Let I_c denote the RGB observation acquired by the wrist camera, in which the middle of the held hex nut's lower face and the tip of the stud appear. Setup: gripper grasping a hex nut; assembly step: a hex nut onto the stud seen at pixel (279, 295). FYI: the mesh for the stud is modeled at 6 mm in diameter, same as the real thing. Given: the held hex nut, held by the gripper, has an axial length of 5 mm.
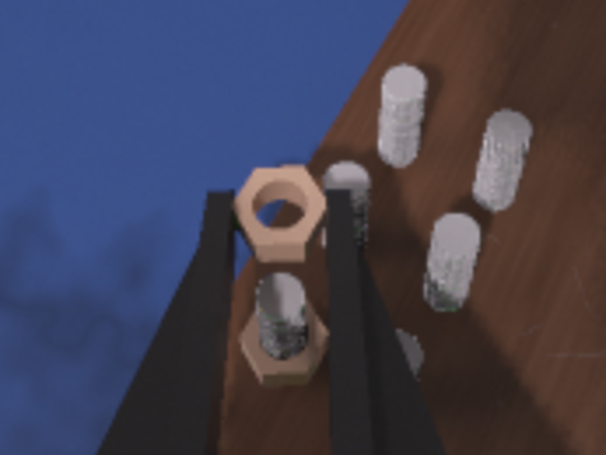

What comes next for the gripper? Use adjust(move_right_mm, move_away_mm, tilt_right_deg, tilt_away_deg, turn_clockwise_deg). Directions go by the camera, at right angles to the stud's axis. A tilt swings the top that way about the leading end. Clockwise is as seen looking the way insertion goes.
adjust(-1.0, -7.5, -1, 1, 0)
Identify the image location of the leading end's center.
(280, 223)
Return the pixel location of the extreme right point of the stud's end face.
(304, 292)
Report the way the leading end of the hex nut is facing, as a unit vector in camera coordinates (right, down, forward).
[-0.05, 0.59, 0.80]
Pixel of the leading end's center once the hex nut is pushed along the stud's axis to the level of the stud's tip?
(282, 234)
